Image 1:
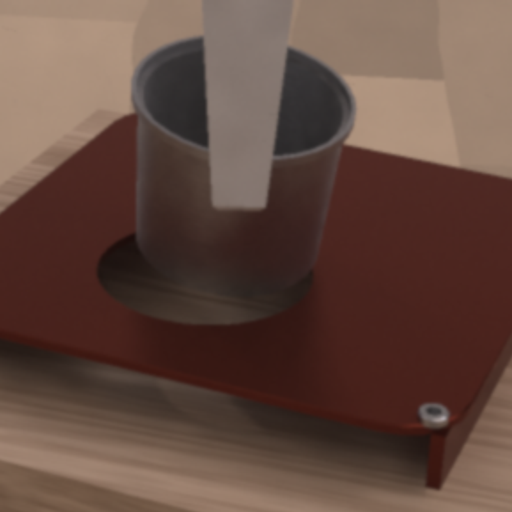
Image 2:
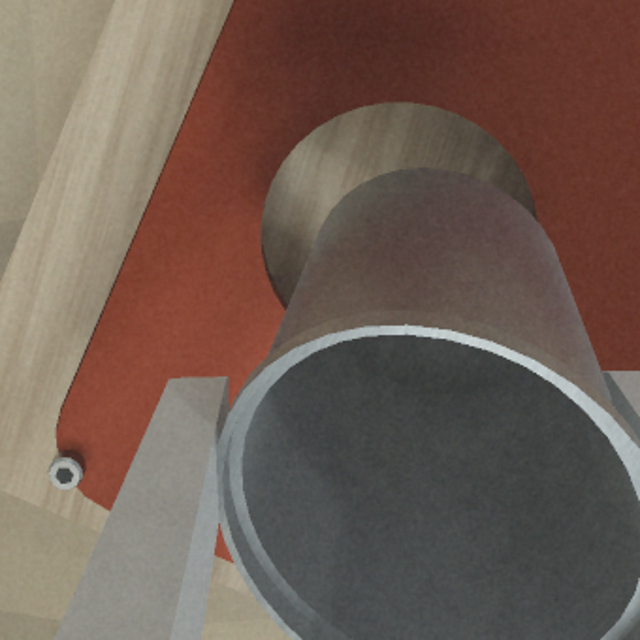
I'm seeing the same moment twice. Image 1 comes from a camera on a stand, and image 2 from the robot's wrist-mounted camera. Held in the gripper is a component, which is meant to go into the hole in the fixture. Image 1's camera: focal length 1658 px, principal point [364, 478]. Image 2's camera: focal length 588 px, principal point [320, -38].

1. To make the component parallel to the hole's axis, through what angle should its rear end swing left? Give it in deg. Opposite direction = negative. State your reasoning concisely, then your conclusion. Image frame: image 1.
Leading end at [227, 238]
10 mm back along its center line: [232, 201]
If it were straight, that would be at [228, 197]
The difference has a component of 3.4 px right
At about 4.63 px/mm, that's 3.4 / 4.63 = 0.7 mm
Its rear end leans asin(0.7 / 10) = 4° that way, so its leading end points left
=> 4
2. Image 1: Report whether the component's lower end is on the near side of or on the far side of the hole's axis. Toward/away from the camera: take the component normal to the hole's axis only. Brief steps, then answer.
Image 1: leading end at [227, 238], hole at [205, 270]
Image 2: leading end at [433, 284], hole at [398, 237]
Let g be the gap along the axis, d the offset away from image 1's camera, and s the offset to the right in image 1
s ≈ 4.6 mm
In image 1 it looks 7.1 mm out along the axis: 0.88 g + 0.47 d = 7.1
In image 2 it looks 4.1 mm across the axis (right is positive): 0.98 d - 0.21 s = 4.1
Solving: g = 5.3 mm, d = 5.2 mm
=> Far side
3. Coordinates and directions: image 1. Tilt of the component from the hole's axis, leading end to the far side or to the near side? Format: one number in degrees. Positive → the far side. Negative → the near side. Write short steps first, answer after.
If it were straight, the component would be seen about 63° from end-on
It's seen about 53° from end-on
Its rear end leans 63 - 53 = 10° to the near side, so its leading end points to the far side
=> 10
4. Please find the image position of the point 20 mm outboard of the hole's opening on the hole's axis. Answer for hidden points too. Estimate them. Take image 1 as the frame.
[207, 186]
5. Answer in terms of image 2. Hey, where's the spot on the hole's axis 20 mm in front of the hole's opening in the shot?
[414, 318]
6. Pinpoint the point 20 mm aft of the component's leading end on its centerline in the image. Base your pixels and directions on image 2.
[431, 389]
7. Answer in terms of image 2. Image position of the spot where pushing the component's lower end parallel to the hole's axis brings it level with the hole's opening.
[428, 264]
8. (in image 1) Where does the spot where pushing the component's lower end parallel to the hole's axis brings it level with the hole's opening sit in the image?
[227, 260]
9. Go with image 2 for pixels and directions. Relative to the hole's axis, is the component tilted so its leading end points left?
No
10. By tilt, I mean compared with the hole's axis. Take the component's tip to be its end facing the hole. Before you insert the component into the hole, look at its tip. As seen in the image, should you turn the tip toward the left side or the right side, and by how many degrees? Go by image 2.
The left side, 11 degrees
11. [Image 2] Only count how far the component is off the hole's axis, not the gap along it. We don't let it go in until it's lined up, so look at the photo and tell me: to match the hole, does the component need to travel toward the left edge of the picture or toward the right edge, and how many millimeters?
Toward the left edge, 3.9 mm
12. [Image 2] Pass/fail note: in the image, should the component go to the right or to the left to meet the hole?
To the left
